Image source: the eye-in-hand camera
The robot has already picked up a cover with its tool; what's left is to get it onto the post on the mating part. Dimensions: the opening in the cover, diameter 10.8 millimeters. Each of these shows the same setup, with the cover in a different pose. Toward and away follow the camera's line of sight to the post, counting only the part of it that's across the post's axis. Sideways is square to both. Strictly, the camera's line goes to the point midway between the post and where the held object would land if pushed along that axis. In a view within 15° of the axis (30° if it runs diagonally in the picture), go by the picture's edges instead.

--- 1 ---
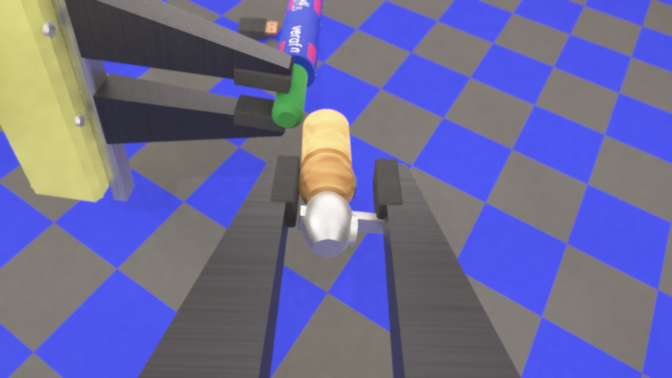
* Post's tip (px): (286, 119)
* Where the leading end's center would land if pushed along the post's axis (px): (325, 126)

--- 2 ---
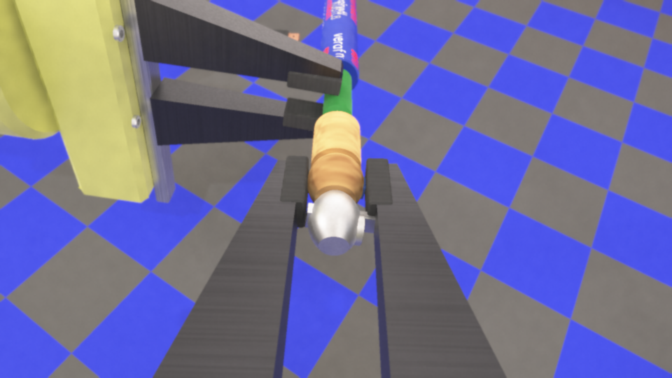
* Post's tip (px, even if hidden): (337, 120)
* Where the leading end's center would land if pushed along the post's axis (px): (337, 120)

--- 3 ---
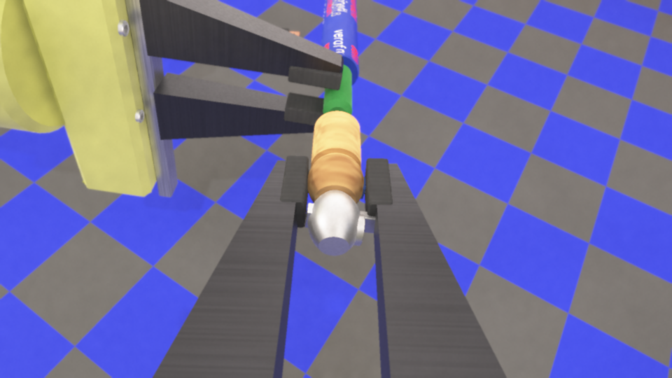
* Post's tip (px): (337, 114)
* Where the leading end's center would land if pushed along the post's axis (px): (337, 114)

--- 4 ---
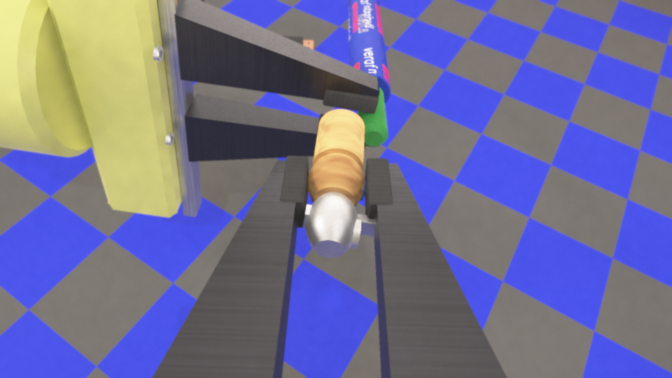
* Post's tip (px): (373, 138)
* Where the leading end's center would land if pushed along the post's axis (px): (341, 126)

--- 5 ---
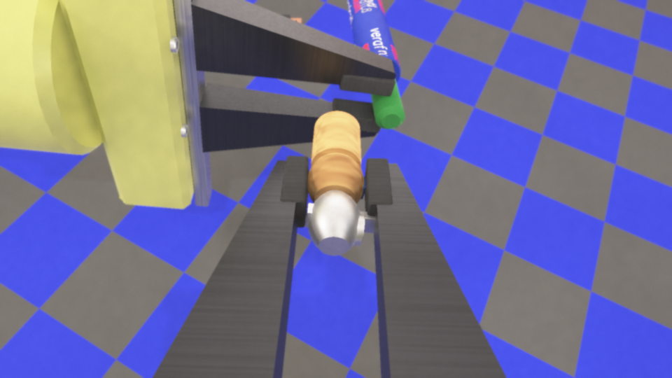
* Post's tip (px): (391, 121)
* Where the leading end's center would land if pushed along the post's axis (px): (336, 120)

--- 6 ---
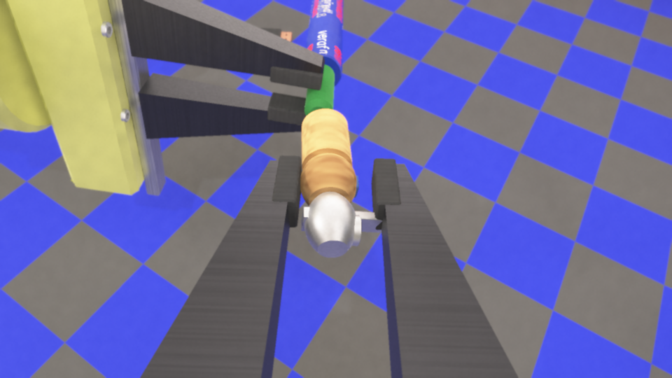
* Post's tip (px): (318, 114)
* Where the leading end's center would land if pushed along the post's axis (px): (325, 108)

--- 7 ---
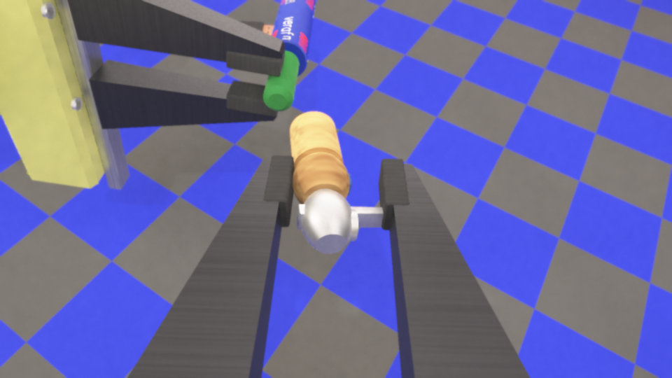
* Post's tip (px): (277, 101)
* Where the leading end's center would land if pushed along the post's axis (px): (313, 116)

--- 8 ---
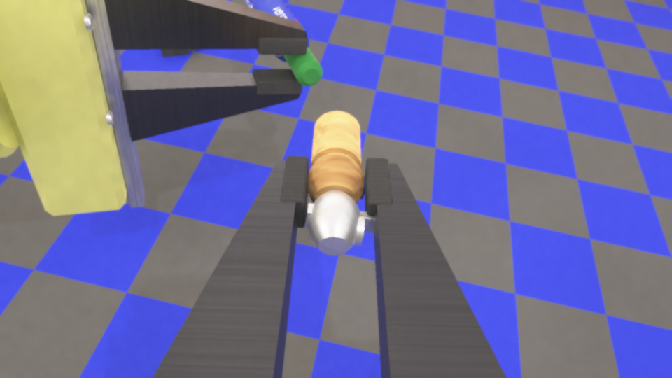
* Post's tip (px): (311, 76)
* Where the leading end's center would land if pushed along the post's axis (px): (311, 87)
